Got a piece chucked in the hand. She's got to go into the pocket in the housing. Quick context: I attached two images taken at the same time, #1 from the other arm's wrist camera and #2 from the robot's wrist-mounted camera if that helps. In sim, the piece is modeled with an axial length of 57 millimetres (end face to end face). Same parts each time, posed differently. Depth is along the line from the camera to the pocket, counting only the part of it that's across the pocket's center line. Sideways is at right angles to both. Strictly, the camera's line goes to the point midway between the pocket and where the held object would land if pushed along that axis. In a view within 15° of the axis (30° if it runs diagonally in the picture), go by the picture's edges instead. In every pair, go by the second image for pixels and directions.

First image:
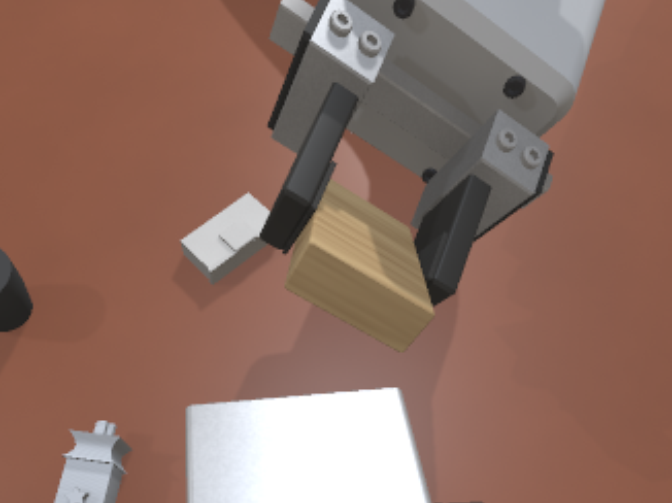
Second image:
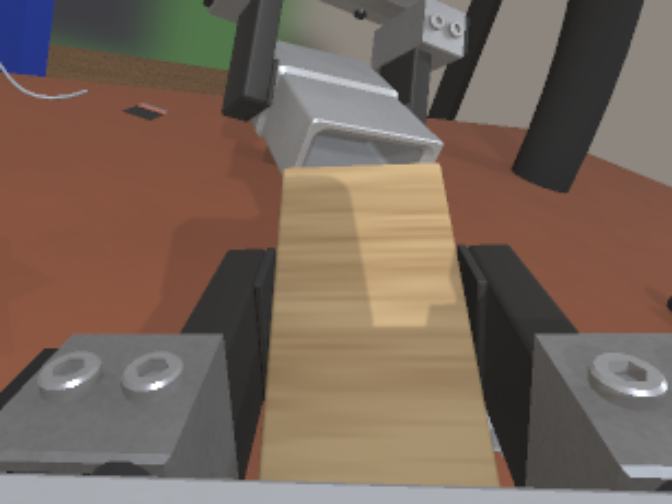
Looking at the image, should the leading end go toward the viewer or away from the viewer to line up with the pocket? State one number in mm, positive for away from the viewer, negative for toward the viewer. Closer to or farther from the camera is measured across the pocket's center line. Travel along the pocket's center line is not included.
18.5
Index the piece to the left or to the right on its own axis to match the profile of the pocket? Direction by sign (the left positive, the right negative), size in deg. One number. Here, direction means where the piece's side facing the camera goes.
-28
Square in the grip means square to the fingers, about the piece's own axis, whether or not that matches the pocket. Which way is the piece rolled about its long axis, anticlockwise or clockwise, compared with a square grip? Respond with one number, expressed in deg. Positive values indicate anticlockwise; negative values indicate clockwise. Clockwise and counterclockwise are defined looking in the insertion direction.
0
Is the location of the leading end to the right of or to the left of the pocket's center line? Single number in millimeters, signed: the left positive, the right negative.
3.7
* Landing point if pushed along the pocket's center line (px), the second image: (323, 128)
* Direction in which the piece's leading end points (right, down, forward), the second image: [0.04, -0.76, 0.64]
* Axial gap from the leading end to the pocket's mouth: 23.1 mm

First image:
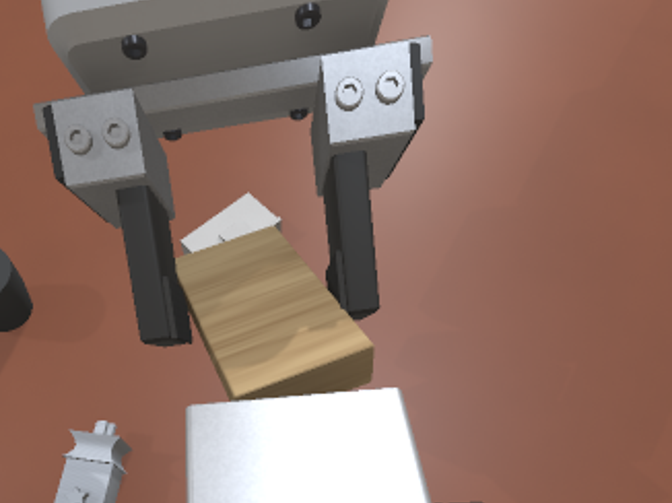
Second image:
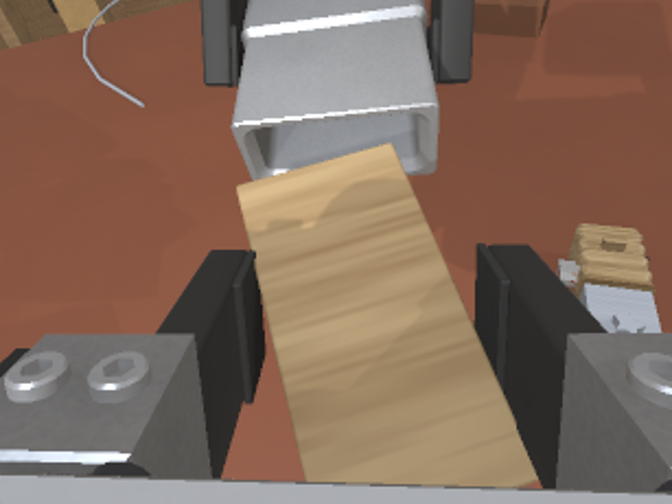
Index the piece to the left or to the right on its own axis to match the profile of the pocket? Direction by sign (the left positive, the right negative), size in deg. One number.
5
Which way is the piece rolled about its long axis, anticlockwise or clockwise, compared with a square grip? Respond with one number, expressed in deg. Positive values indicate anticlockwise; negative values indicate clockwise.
-2
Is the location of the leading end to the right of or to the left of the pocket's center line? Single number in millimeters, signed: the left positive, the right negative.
4.3
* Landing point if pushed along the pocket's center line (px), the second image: (316, 150)
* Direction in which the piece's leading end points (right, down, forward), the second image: [-0.27, -0.83, 0.50]
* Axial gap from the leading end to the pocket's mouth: 7.2 mm

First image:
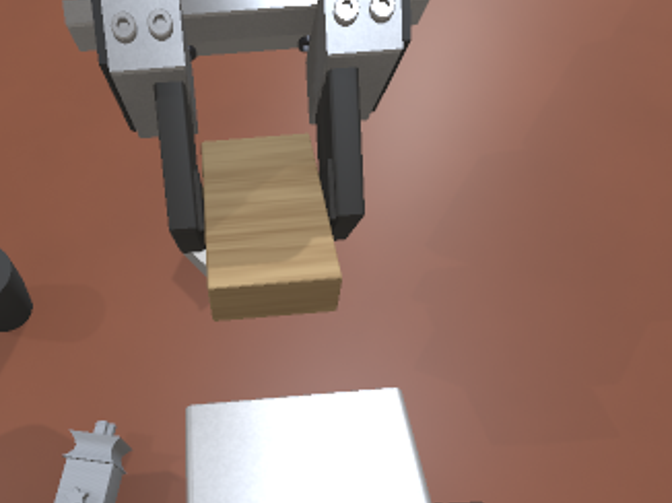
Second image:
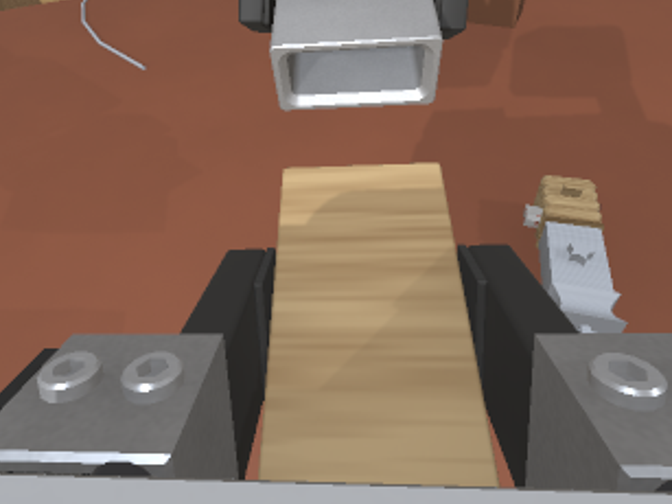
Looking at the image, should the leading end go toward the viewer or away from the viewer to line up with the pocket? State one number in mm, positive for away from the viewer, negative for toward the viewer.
0.0
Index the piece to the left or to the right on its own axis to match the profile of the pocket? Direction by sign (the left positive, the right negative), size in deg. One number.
0
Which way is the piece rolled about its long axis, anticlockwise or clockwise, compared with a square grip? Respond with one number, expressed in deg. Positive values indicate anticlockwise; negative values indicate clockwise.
0
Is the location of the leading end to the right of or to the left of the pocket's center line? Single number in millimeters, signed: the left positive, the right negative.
0.0
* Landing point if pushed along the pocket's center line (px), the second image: (355, 77)
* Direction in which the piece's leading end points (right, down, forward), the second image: [0.04, -0.76, 0.64]
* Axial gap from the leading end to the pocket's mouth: 33.3 mm

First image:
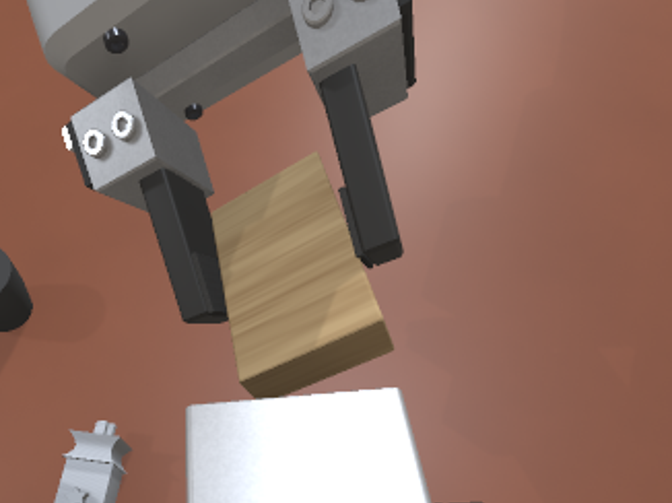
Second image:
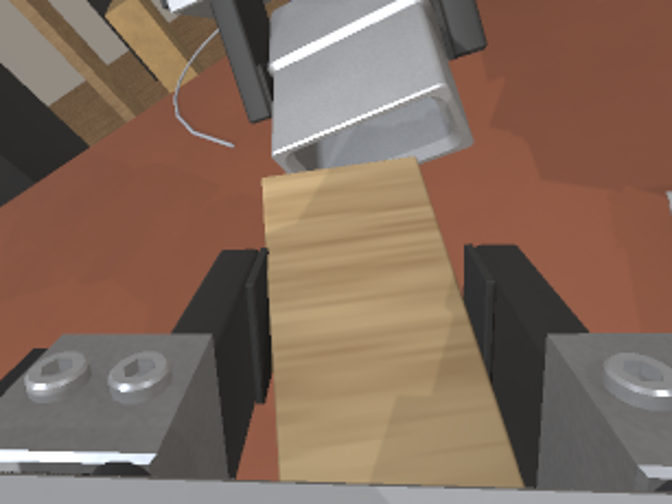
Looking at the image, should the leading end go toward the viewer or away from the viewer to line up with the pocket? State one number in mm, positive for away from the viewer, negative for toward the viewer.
2.3
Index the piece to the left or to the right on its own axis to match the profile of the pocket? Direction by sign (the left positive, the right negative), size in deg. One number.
25
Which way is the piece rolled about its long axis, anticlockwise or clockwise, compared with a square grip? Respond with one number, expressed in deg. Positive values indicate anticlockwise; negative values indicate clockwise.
0
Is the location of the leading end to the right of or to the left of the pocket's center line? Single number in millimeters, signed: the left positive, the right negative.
7.5
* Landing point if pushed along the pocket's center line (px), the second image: (336, 147)
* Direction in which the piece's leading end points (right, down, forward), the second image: [-0.10, -0.76, 0.65]
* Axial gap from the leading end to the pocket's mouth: 9.9 mm

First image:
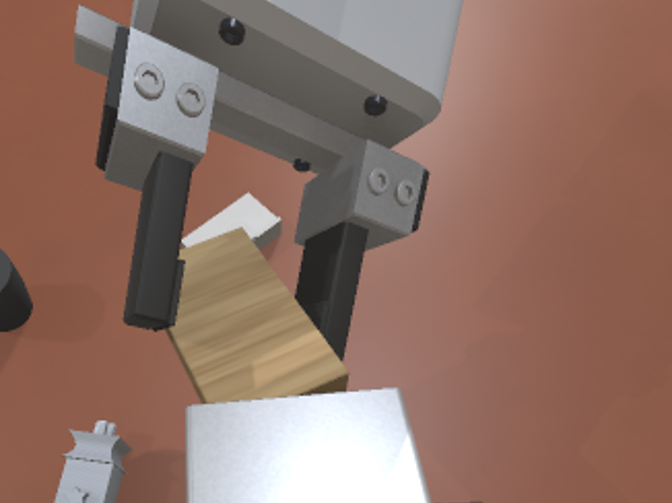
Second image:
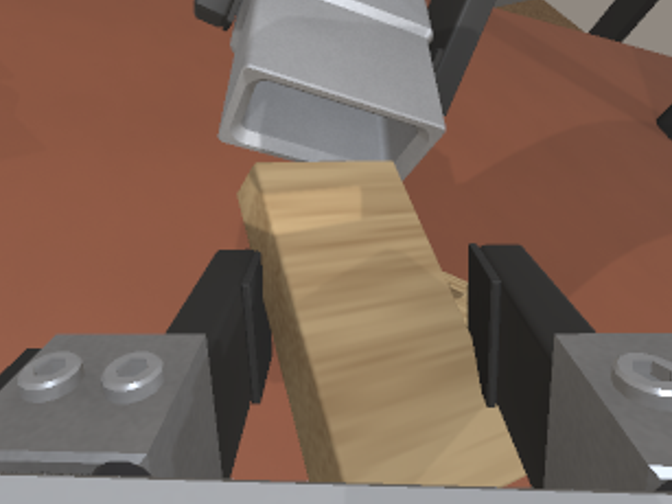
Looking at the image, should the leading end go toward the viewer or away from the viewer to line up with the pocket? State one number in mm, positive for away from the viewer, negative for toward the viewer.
-5.8
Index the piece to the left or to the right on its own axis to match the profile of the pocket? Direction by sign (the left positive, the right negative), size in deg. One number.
2
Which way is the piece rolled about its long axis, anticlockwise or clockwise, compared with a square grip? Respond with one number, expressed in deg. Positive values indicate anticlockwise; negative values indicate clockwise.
-30
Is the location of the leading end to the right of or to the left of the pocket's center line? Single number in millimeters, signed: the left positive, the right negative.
2.3
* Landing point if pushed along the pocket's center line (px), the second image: (317, 154)
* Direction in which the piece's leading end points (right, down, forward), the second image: [-0.28, -0.83, 0.48]
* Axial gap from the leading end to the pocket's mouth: 5.7 mm

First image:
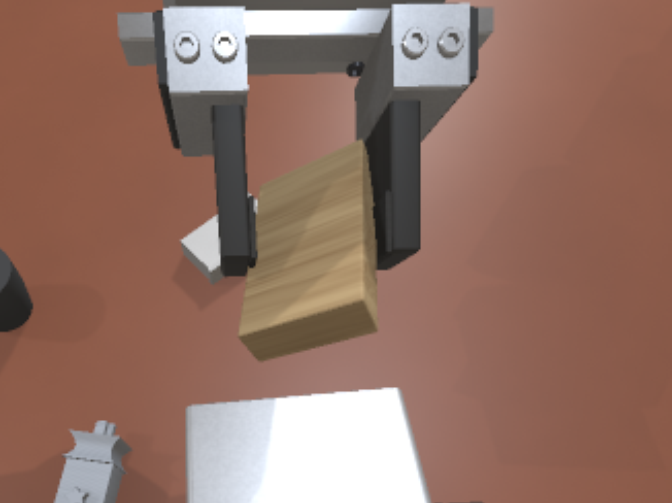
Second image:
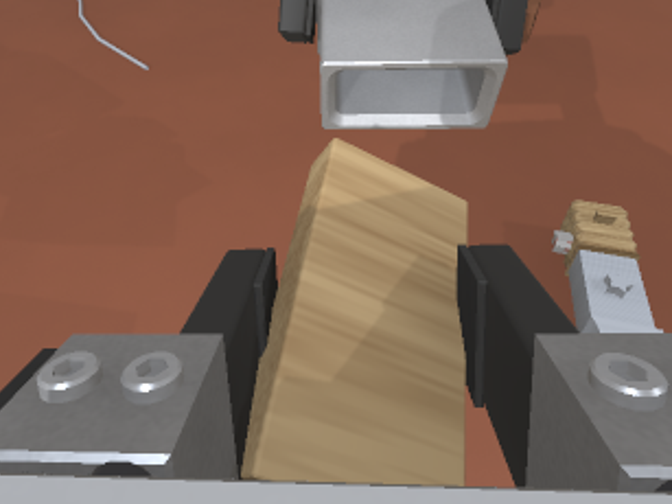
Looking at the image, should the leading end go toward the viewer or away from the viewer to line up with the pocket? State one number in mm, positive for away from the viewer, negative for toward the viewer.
-0.5
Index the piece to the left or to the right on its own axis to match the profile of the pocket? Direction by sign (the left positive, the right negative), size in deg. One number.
27
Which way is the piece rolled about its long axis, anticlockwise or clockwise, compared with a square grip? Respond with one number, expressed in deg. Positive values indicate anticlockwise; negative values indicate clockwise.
-30
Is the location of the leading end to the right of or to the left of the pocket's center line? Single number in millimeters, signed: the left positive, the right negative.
6.3
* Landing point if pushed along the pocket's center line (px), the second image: (381, 104)
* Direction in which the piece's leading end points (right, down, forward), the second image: [0.22, -0.75, 0.62]
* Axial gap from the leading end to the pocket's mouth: 23.8 mm
